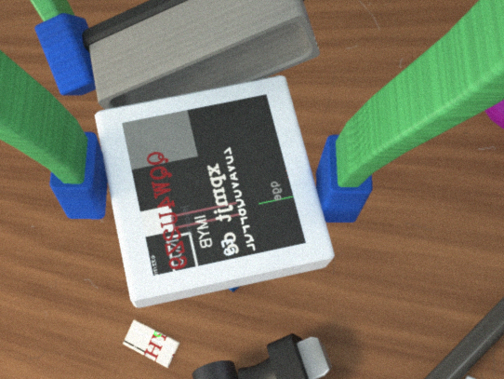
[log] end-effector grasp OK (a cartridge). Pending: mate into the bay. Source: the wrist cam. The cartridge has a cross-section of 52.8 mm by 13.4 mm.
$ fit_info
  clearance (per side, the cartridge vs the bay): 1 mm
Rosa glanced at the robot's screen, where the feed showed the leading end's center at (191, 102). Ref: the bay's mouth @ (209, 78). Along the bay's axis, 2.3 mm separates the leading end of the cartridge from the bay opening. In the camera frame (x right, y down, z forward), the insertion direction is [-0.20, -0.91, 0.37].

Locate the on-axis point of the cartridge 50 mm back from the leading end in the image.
(231, 275)
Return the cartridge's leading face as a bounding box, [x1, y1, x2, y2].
[96, 74, 283, 129]
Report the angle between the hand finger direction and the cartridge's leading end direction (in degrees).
95°
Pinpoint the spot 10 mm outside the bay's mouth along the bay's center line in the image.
(216, 109)
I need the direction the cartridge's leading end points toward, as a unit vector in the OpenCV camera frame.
[-0.22, -0.94, 0.25]
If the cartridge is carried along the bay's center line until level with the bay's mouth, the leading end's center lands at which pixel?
(189, 95)
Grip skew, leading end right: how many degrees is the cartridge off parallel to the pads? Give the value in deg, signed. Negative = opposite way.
-14
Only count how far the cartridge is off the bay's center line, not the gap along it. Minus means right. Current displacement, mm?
6.3 mm
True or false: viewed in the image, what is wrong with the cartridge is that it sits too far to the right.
False
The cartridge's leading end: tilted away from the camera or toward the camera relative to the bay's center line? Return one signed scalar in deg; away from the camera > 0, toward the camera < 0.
-8
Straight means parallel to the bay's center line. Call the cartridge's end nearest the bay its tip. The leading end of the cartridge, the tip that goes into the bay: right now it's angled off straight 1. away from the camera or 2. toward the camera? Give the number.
2
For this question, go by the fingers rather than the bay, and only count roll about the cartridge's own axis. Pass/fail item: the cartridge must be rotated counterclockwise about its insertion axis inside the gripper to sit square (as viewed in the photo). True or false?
True
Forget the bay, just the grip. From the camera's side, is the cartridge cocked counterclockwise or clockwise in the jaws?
clockwise
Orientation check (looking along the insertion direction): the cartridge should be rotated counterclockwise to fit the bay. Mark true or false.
True
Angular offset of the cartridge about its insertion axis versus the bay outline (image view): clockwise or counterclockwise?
clockwise
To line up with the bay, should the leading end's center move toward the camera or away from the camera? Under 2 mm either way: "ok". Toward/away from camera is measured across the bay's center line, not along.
toward
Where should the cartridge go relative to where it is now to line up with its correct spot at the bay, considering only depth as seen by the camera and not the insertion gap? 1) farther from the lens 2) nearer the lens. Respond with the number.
2
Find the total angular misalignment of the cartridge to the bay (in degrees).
8°
